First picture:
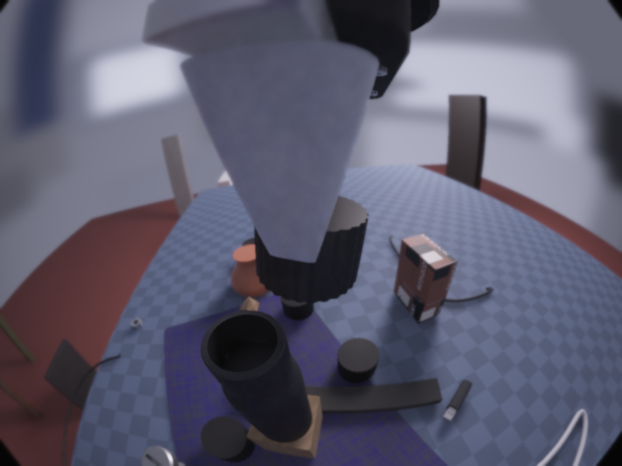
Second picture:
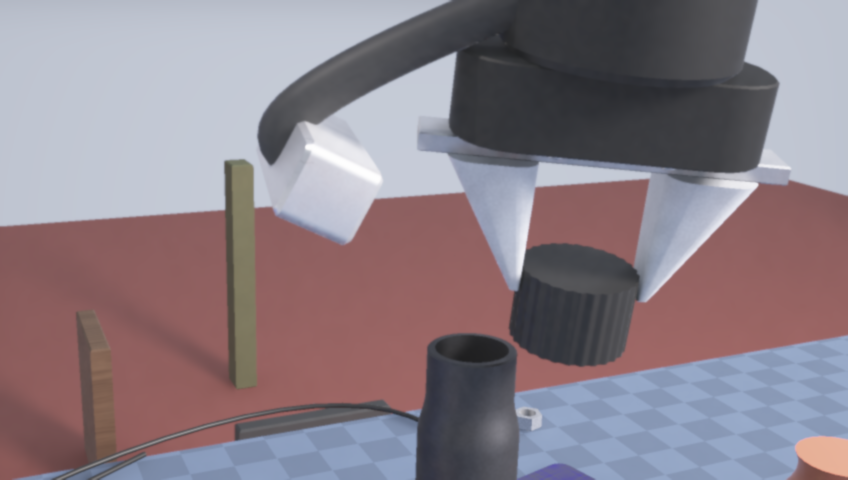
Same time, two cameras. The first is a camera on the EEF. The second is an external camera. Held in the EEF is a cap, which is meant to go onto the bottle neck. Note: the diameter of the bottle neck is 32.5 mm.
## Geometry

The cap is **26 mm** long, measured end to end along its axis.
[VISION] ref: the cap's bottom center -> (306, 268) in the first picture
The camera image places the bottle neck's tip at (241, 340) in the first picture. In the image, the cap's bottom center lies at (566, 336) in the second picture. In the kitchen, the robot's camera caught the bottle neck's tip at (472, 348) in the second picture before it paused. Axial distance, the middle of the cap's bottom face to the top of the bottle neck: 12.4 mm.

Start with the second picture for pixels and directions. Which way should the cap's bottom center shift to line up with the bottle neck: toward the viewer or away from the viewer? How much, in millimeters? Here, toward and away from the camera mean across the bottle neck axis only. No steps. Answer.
Away, 14.2 mm

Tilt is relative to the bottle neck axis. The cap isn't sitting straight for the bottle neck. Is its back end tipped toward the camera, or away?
Toward

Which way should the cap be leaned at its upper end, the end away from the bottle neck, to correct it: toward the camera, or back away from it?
Back away from it

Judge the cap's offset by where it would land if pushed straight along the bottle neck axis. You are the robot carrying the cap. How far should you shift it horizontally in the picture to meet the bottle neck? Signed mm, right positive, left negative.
-32.4 mm

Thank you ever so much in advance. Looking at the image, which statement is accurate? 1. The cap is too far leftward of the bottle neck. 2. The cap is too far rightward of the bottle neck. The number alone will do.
2

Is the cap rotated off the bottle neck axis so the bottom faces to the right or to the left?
Left

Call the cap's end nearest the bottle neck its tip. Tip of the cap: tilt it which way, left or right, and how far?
5° to the right

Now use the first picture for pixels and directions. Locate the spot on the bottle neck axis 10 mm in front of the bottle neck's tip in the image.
(233, 323)

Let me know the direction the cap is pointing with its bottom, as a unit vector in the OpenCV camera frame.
[-0.06, 0.91, 0.41]

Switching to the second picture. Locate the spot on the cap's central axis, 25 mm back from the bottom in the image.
(578, 269)

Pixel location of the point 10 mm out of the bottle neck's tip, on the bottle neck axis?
(473, 322)

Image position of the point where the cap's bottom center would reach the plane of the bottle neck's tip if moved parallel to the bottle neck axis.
(564, 370)

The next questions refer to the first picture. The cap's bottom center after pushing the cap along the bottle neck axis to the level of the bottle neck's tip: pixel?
(309, 291)

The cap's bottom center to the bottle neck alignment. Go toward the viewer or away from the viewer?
Toward

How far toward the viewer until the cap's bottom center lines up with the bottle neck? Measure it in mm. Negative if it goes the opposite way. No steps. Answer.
17.9
